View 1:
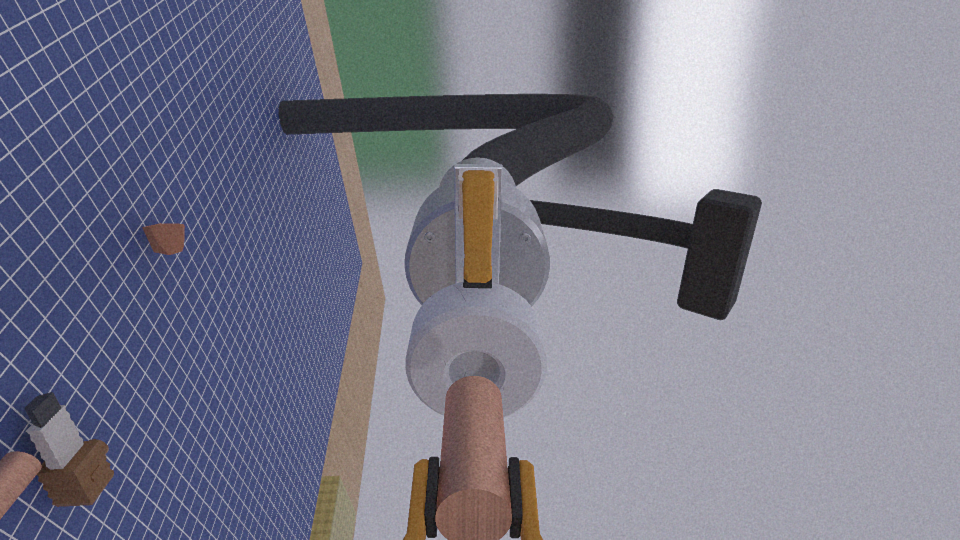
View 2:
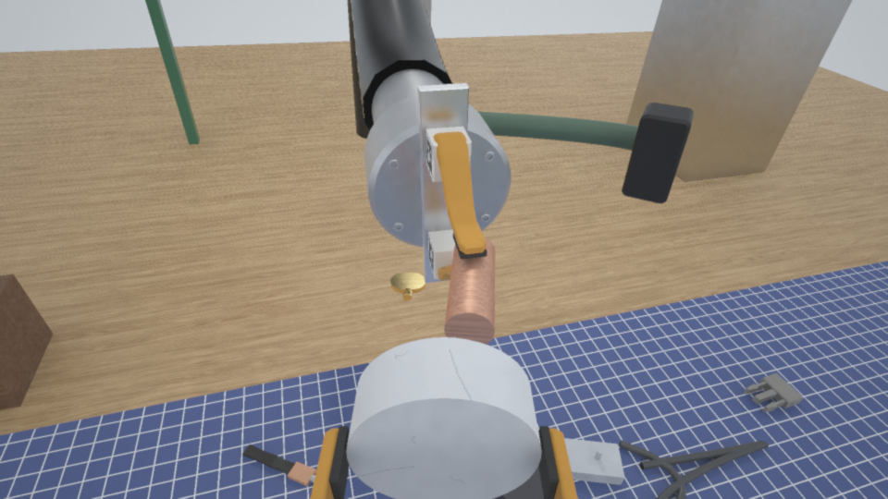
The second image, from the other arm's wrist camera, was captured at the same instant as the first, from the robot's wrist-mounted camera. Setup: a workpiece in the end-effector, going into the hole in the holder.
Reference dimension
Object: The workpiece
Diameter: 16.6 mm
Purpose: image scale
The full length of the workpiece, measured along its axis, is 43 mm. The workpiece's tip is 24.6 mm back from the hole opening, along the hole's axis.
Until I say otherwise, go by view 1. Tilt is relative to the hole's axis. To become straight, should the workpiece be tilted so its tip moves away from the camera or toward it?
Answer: It should be tilted so its tip moves toward the camera.

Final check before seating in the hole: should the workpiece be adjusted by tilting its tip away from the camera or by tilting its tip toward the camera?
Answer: It should be adjusted by tilting its tip 5° toward the camera.

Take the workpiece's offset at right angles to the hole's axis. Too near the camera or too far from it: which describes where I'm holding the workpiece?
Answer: Too near the camera.

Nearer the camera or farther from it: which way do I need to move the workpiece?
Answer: Farther from it.

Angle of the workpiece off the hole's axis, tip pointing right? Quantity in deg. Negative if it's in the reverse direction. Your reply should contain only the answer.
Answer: 0
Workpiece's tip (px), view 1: [473, 400]
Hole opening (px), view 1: [474, 375]
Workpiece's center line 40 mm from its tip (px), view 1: [473, 506]
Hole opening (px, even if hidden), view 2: [437, 393]
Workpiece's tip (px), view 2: [469, 331]
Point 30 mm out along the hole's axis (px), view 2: [438, 319]
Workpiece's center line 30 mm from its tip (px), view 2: [473, 273]
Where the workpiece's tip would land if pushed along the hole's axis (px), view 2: [472, 393]
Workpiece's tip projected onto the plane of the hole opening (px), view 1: [474, 351]
